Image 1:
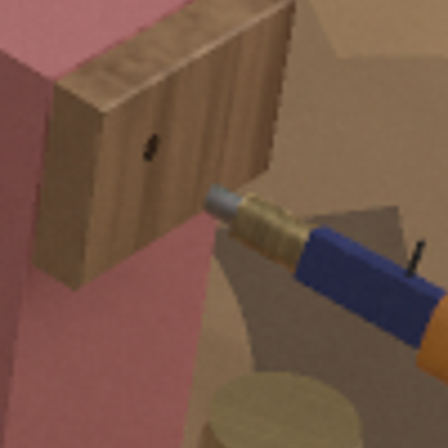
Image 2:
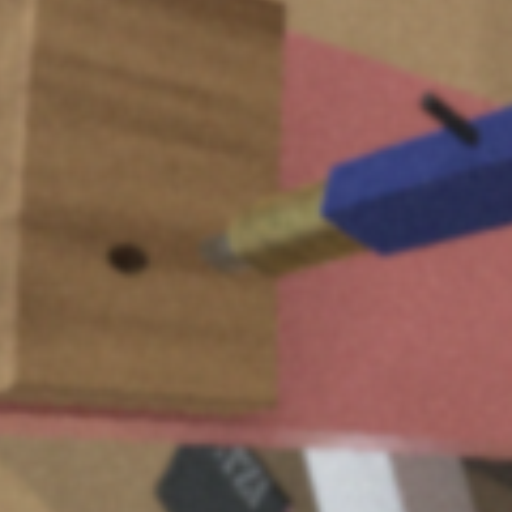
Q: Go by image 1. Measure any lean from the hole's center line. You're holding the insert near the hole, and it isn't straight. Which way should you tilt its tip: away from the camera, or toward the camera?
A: away
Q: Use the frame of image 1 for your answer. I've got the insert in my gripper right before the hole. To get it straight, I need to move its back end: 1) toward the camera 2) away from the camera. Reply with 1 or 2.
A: 1
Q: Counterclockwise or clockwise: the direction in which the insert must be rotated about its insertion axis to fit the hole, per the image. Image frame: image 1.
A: counterclockwise
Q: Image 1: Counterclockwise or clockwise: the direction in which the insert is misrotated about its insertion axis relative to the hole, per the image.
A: clockwise
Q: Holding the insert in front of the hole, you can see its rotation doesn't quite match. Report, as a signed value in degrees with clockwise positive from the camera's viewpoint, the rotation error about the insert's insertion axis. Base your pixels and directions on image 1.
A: +19 degrees
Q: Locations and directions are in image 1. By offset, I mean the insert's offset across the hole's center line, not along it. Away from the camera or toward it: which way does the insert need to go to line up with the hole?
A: away
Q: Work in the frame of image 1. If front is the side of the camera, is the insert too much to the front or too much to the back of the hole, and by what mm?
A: Too much to the front, 0.7 mm.
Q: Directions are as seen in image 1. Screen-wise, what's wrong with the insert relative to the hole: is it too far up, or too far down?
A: It's too far down on the screen.
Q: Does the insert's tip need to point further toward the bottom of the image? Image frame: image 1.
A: No
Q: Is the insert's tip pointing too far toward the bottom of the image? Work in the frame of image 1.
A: Yes
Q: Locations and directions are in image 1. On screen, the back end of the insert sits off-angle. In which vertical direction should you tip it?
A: Down
